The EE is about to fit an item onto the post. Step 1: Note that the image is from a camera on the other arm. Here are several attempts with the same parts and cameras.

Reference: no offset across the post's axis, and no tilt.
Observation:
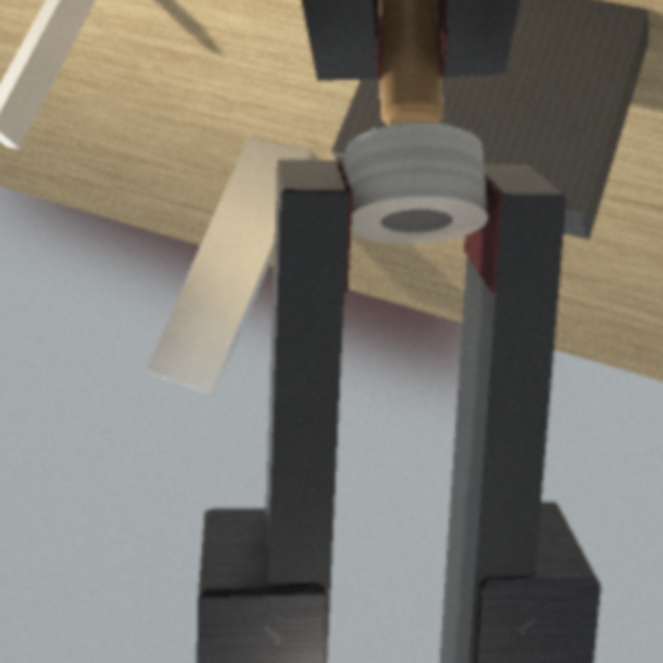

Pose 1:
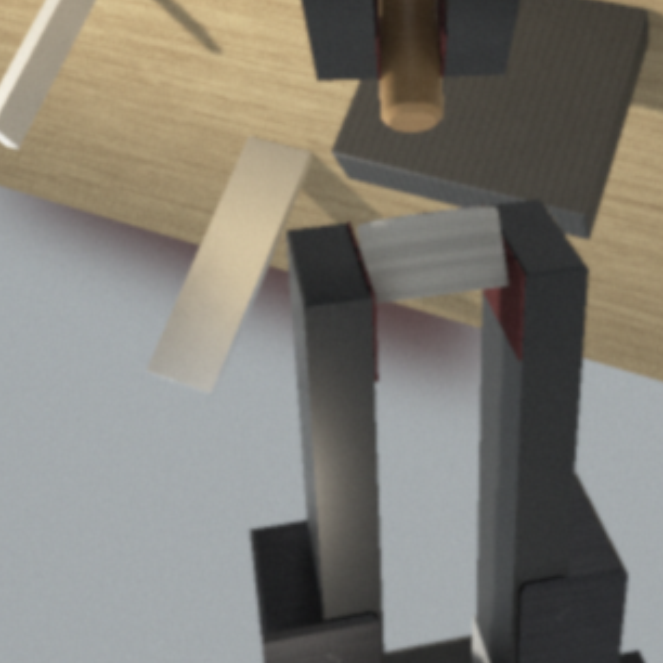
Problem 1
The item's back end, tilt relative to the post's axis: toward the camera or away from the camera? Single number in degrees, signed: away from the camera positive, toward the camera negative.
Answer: 15
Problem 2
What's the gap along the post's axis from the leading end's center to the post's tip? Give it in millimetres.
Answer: 16.8 mm

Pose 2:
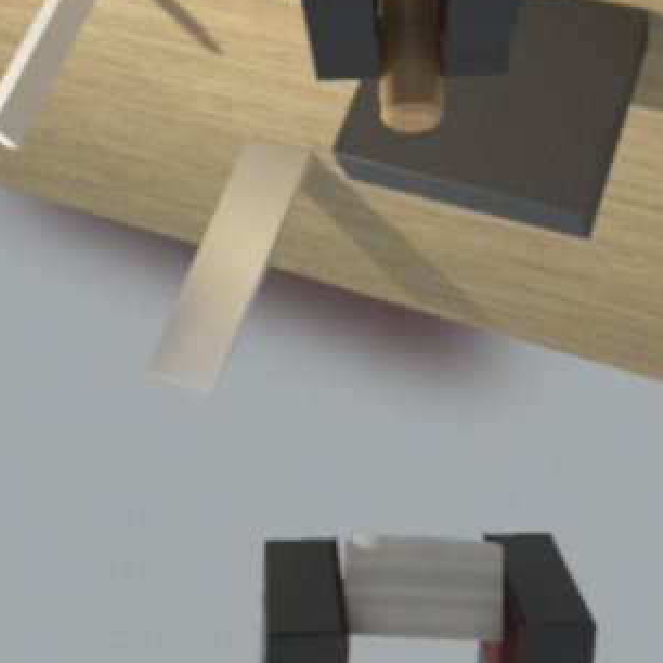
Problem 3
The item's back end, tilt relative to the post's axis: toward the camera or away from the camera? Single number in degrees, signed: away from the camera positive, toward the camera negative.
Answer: -1
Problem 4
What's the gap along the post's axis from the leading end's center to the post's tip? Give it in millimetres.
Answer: 65.8 mm

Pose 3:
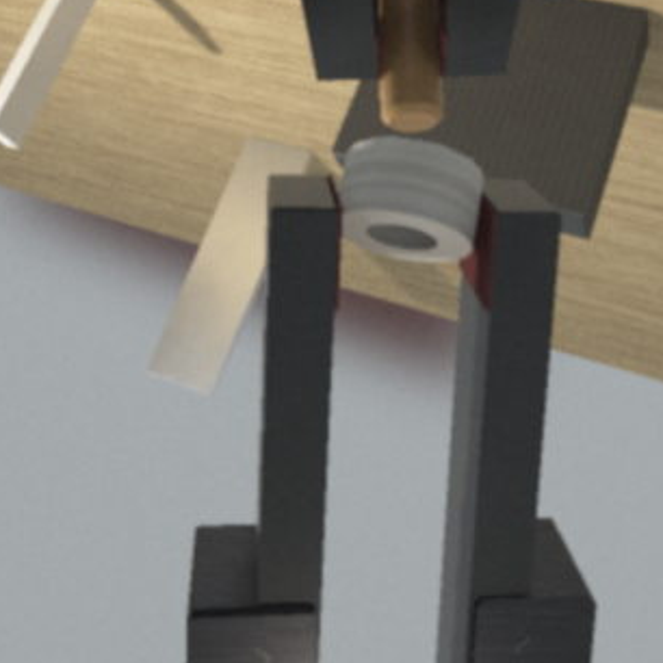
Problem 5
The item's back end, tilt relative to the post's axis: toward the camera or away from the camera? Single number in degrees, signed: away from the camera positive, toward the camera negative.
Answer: -1
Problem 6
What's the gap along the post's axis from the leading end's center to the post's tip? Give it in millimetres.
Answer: 8.0 mm

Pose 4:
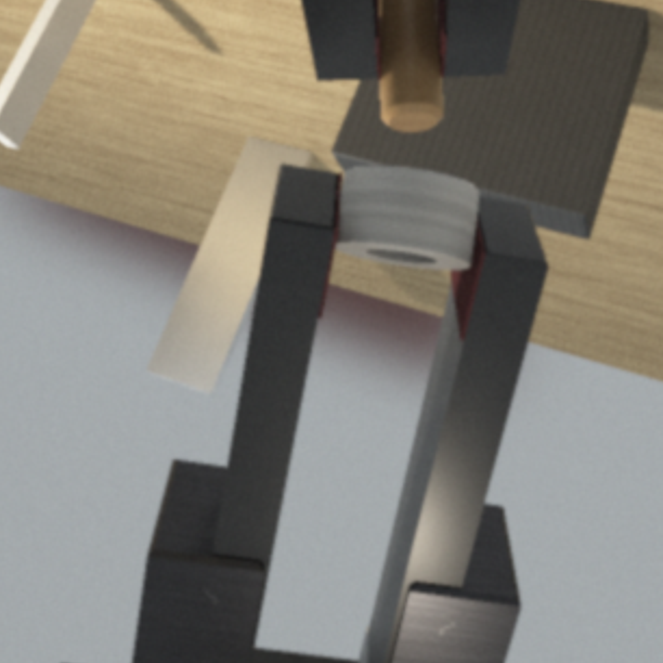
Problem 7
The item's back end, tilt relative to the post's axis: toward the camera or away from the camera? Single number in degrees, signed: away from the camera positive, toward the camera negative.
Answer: 9
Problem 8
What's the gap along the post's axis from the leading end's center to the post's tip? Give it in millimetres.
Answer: 9.6 mm

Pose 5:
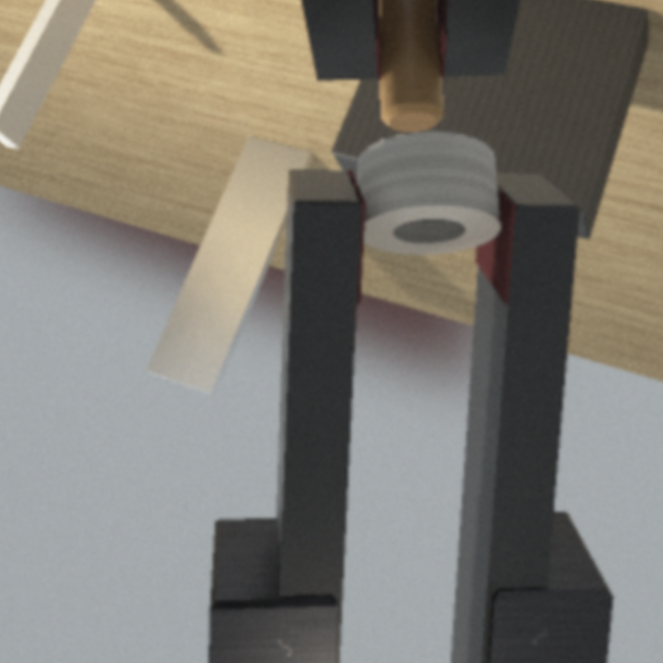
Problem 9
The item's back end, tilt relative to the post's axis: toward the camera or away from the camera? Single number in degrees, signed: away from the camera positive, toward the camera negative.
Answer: -2
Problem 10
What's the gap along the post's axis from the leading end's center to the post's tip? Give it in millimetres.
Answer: 6.8 mm

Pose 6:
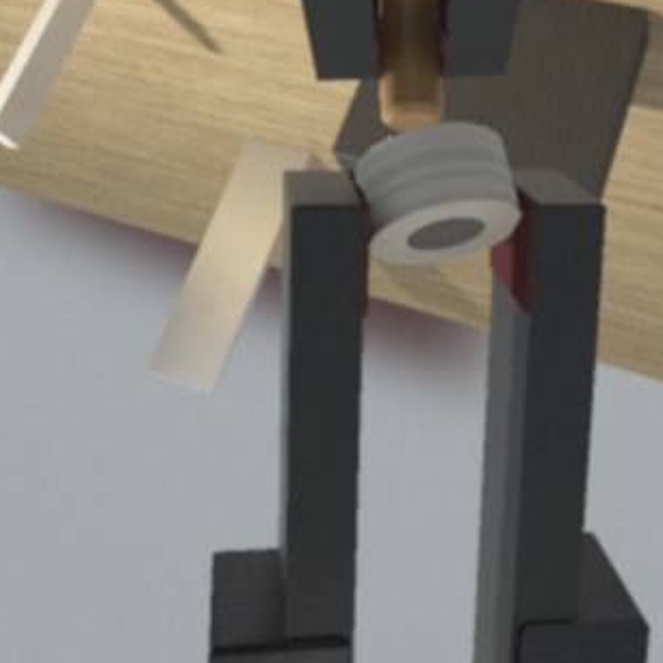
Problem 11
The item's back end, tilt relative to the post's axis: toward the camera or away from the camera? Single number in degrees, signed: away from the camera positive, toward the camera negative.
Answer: -3
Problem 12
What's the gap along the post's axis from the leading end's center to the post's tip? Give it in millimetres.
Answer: 12.3 mm

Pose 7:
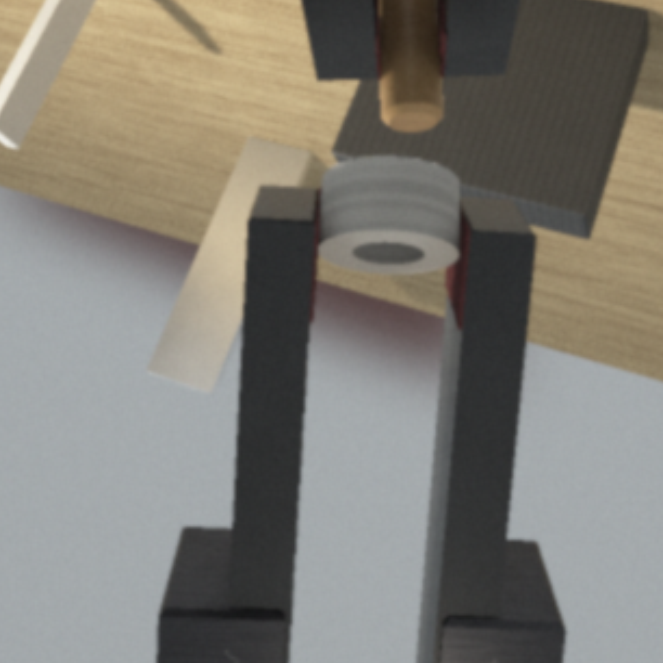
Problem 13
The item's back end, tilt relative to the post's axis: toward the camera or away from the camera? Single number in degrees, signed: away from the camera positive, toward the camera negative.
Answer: -1
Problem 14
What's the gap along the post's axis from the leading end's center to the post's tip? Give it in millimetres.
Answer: 9.7 mm
